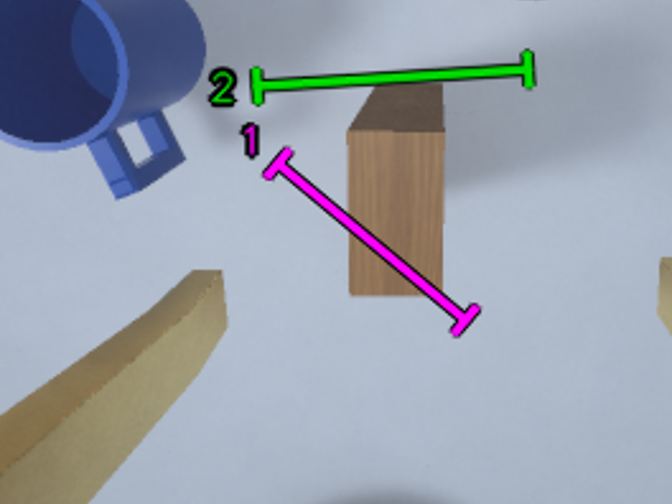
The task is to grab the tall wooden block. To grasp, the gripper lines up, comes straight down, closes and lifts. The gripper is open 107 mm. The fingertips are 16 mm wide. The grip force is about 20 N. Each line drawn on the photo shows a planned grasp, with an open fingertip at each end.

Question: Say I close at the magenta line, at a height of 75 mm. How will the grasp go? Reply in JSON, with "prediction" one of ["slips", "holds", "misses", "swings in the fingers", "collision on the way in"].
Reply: {"prediction": "slips"}
